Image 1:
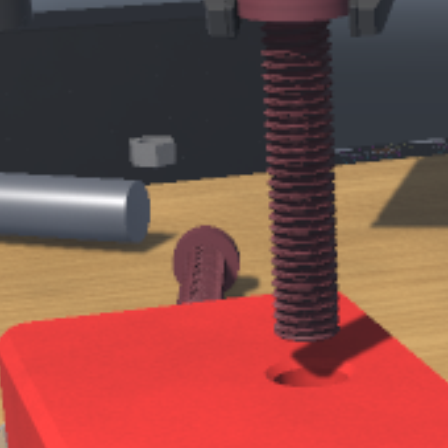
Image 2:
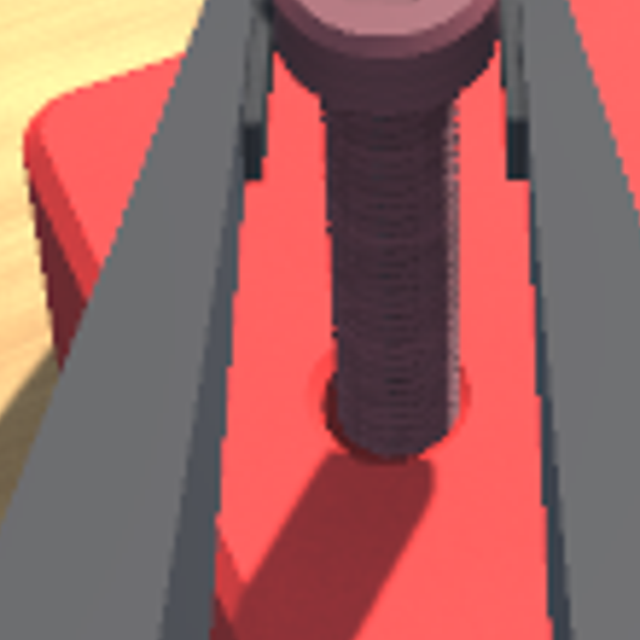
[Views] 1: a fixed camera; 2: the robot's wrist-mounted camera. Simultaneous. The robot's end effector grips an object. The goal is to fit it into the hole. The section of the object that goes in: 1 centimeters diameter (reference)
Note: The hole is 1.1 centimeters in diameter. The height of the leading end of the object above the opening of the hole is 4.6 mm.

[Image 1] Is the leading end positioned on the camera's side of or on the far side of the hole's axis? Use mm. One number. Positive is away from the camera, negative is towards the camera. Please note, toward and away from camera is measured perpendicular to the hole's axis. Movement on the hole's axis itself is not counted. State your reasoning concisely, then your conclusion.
Image 1: leading end at [307, 332], hole at [311, 371]
Image 2: leading end at [398, 406], hole at [388, 395]
Let g be the gap along the axis, d the offset away from image 1's camera, and s the offset to the right in image 1
s ≈ -0.4 mm
In image 1 it looks 5.8 mm out along the axis: 0.95 g + 0.32 d = 5.8
In image 2 it looks -0.9 mm out along the axis: 0.57 g - 0.82 d - 0.08 s = -0.9
Solving: g = 4.6 mm, d = 4.4 mm
Answer: 4.4
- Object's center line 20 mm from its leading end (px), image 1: [302, 195]
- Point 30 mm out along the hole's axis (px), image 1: [303, 163]
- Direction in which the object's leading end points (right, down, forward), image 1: [0.02, 0.90, 0.44]
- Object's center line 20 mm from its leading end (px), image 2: [393, 250]
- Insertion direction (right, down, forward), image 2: [0.00, 0.73, 0.68]
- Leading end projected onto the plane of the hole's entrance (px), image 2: [399, 440]
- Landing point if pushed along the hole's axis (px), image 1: [308, 362]
